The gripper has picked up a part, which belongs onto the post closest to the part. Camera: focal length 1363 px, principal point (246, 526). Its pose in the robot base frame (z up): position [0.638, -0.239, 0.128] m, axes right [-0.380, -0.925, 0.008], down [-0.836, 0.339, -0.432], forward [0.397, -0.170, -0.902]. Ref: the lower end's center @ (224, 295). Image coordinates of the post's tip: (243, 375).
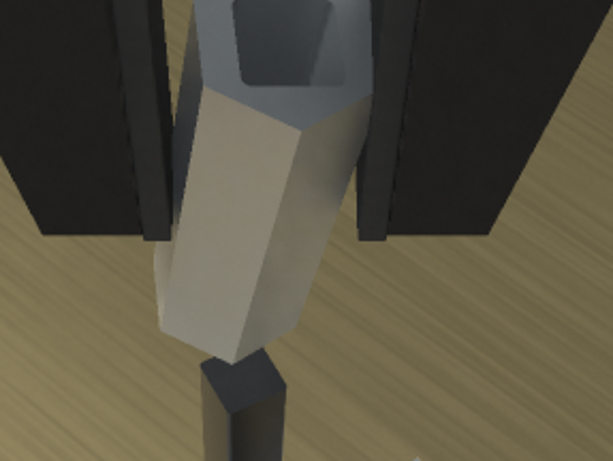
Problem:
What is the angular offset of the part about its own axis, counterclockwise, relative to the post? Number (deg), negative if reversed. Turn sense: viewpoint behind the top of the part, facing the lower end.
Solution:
-21
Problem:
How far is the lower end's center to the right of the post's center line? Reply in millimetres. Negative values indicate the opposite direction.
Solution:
-2
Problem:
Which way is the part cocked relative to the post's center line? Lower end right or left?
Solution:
left
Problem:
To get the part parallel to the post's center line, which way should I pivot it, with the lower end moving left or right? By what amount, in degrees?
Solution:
8° right
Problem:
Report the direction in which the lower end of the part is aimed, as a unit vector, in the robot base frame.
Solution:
[0.14, 0.09, -0.99]
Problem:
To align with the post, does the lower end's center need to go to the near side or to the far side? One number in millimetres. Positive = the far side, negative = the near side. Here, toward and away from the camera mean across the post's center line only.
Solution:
1
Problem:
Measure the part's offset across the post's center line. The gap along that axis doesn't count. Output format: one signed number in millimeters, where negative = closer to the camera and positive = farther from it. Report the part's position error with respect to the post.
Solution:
-1
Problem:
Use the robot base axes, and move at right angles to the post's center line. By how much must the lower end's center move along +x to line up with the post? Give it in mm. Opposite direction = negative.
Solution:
0
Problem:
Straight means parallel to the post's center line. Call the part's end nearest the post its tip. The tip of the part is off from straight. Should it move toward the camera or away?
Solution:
toward
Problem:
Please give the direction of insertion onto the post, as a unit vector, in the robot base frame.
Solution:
[0.00, 0.00, -1.00]
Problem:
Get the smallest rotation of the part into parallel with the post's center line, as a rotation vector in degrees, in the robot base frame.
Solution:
[-5, 8, 0]
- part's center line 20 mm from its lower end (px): (259, 155)
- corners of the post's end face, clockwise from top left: (198, 363), (257, 337), (288, 388), (228, 415)
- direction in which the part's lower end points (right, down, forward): [-0.14, 0.34, 0.93]
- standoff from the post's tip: 14 mm
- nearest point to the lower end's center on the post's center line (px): (244, 289)
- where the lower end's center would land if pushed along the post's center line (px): (225, 381)
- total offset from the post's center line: 2 mm
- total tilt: 9°
